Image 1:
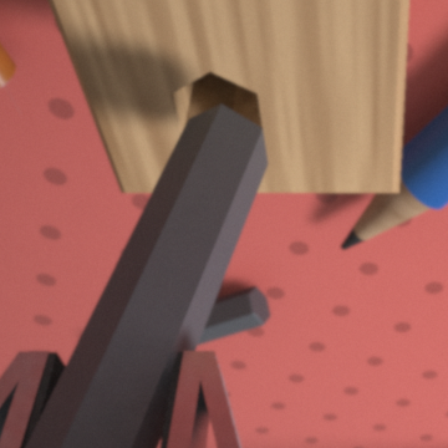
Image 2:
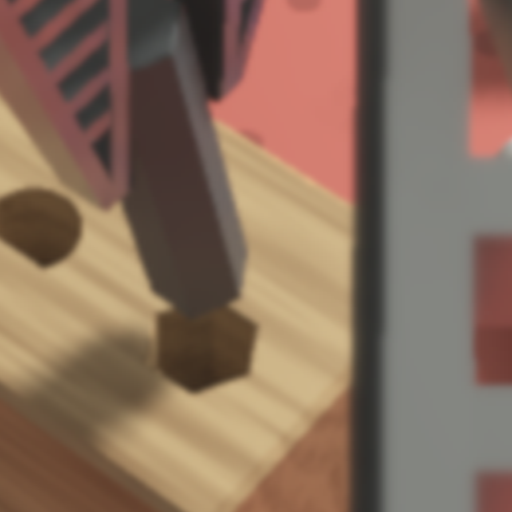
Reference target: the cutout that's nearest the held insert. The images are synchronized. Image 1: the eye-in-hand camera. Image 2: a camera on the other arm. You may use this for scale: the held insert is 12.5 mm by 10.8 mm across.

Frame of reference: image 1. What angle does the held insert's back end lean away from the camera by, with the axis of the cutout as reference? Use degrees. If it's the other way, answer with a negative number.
4
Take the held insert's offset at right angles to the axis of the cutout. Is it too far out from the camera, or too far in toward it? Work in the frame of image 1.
Too far in toward the camera, 3.3 mm.
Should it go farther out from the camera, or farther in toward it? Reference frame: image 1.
Farther out from the camera, 3.3 mm.
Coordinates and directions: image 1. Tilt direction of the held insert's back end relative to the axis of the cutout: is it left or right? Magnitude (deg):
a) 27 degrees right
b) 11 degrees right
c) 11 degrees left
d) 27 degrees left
c
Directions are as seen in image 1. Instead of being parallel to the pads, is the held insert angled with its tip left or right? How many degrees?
11 degrees right
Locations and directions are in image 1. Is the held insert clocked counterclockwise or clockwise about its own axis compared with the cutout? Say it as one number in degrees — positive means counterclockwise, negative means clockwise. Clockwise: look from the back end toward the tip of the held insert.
0
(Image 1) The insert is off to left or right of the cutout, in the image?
Right
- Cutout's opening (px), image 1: (218,115)
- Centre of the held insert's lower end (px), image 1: (229,140)
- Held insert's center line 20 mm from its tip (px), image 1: (184,242)
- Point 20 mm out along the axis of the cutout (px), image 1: (203,209)
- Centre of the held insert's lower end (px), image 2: (200,273)
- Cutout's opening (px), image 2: (201,343)
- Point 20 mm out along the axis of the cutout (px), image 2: (199,245)
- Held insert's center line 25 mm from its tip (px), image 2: (170,173)
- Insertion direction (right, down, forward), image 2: [-0.04, 0.68, 0.74]
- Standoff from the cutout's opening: 8.9 mm
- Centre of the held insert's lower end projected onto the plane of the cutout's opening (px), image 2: (201,316)
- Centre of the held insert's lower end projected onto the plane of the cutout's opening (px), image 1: (235,100)
